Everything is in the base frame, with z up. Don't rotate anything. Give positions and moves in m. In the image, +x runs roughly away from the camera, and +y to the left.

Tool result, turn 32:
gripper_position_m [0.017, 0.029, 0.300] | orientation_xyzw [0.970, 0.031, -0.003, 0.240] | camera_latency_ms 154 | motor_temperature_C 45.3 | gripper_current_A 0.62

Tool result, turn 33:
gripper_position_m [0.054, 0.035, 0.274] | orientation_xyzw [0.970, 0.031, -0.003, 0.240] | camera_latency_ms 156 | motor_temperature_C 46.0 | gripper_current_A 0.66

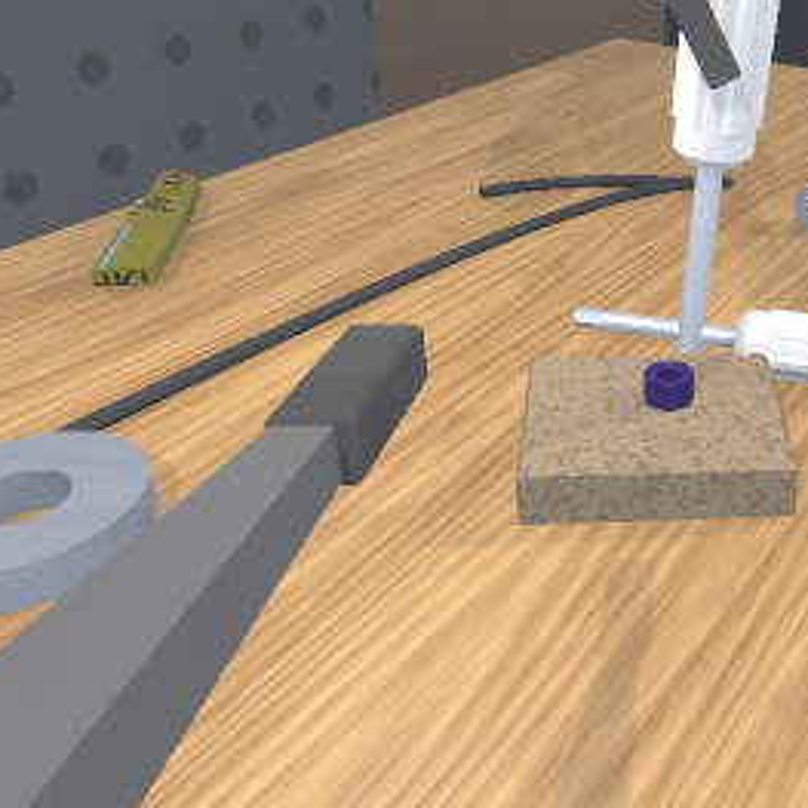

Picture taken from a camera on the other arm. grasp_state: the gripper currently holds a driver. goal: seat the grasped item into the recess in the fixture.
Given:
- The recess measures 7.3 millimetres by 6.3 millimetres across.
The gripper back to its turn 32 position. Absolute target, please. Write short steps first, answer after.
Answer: Now at [0.054, 0.035, 0.274]
Move by [-0.037, -0.006, 0.026]
x: 0.054 - 0.037 = 0.017
y: 0.035 - 0.006 = 0.029
z: 0.274 + 0.026 = 0.300
Answer: [0.017, 0.029, 0.300]
